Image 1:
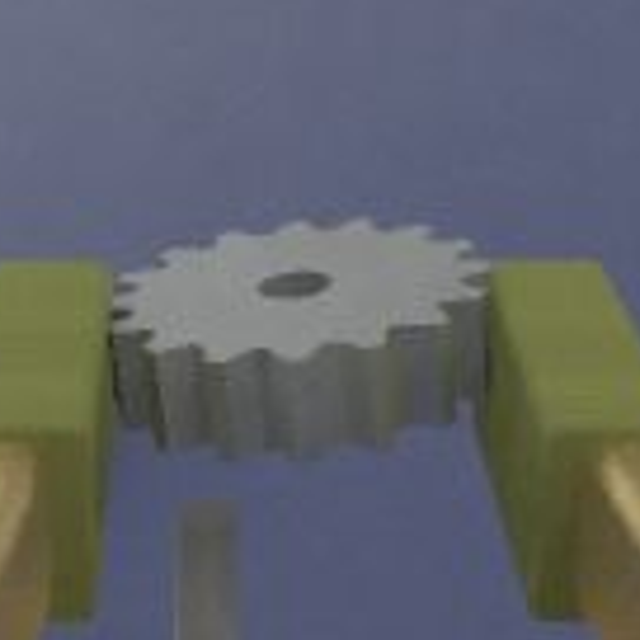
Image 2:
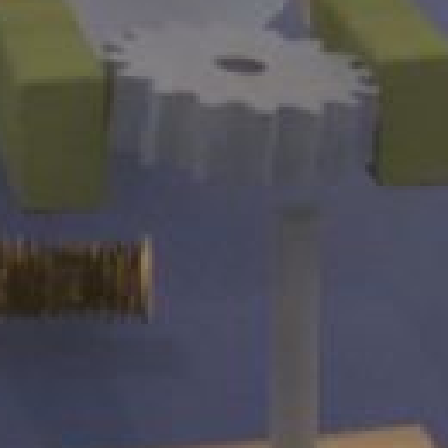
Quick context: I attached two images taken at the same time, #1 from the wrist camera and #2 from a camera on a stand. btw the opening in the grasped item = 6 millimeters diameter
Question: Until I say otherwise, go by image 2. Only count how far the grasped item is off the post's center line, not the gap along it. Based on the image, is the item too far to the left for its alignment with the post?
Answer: Yes
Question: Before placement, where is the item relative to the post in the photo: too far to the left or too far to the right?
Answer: It's too far to the left.
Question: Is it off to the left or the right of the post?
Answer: left
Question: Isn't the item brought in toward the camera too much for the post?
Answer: Yes
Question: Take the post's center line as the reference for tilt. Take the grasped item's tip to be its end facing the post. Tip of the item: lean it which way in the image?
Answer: Right
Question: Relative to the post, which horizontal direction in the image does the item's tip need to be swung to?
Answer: Right
